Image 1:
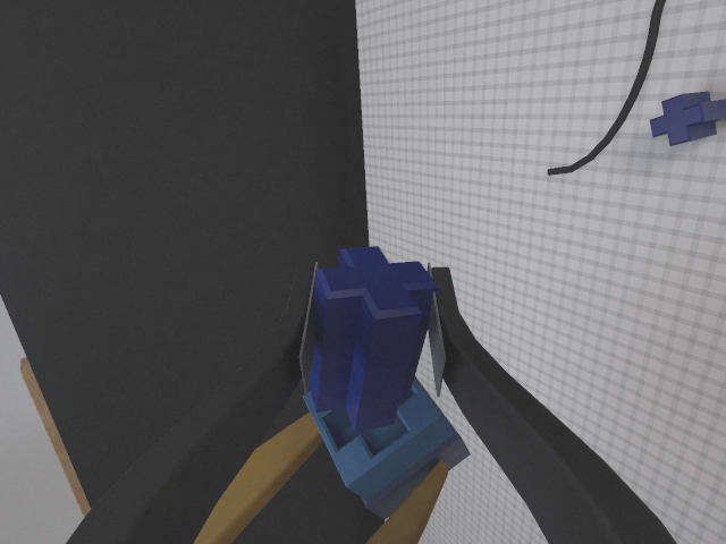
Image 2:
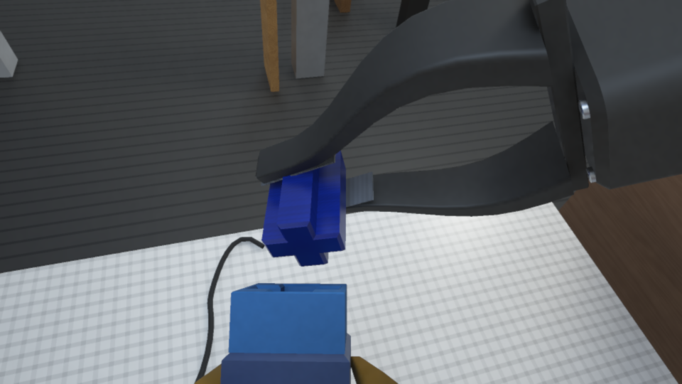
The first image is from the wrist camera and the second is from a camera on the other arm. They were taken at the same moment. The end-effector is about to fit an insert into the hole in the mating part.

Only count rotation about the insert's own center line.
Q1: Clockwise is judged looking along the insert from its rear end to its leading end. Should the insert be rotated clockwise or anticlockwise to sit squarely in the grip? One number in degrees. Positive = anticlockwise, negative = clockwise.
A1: -19
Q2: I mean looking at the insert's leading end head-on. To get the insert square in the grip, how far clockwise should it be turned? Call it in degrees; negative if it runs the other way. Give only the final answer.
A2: -19
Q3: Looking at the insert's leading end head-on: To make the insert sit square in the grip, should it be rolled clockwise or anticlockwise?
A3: Anticlockwise
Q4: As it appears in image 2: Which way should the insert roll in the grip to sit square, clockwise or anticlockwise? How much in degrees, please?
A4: 19 degrees anticlockwise
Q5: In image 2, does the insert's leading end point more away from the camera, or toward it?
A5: Toward
